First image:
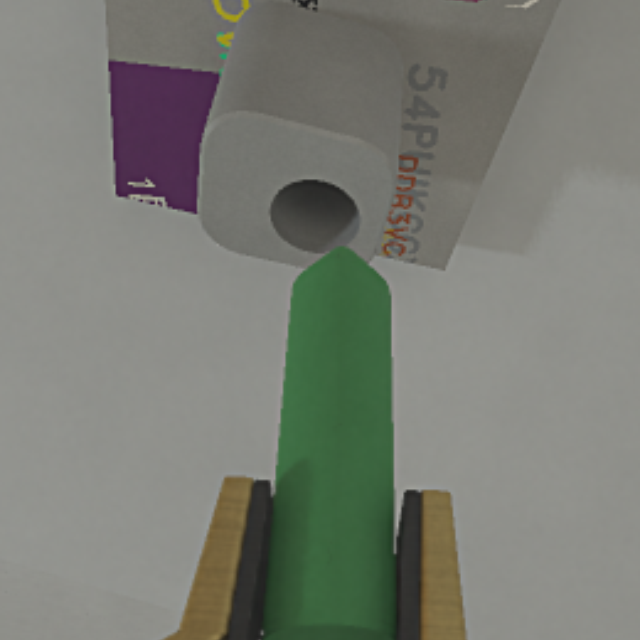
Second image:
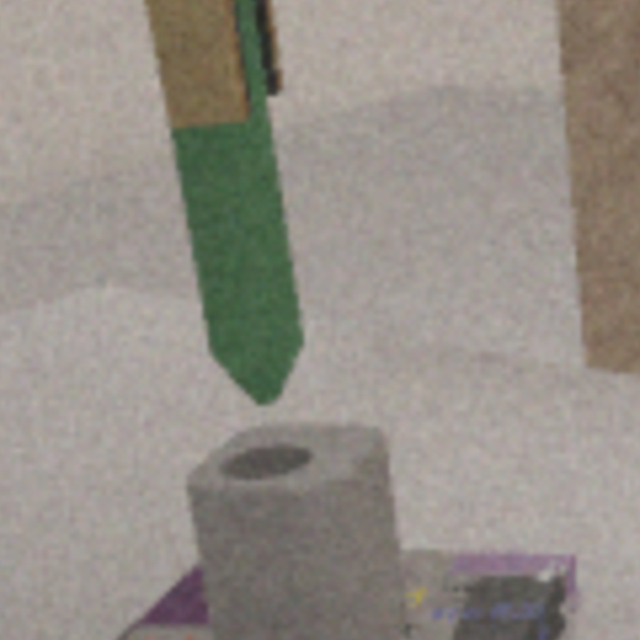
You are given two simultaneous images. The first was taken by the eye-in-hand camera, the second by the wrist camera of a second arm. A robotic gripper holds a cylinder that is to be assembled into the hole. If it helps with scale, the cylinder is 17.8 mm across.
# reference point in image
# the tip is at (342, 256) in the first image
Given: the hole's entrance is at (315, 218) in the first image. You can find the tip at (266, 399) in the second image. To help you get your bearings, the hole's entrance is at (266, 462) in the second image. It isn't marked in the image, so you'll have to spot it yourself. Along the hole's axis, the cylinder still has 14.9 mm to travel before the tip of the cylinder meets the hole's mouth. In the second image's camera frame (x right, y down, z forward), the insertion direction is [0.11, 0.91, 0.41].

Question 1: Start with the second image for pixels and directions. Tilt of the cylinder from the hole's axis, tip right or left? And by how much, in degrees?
Right, 1°
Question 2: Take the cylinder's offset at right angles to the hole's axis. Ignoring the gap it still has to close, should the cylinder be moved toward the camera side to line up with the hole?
No
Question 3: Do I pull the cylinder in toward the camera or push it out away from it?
Push it out away from the camera, 7.4 mm.
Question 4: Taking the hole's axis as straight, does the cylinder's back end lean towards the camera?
Yes
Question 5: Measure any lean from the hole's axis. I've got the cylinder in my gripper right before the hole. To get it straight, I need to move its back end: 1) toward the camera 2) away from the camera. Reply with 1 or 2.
2
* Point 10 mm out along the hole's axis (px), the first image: (310, 251)
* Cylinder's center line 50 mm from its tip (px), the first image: (334, 486)
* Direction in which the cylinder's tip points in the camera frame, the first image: [-0.02, -0.83, 0.56]
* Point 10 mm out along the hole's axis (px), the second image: (258, 414)
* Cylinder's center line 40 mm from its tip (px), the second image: (231, 191)
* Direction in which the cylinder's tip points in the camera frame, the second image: [0.11, 0.88, 0.45]
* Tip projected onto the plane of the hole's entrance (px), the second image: (278, 473)
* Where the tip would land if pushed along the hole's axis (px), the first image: (348, 205)
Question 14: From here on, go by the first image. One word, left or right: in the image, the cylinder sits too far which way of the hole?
right
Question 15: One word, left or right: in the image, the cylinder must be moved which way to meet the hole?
left
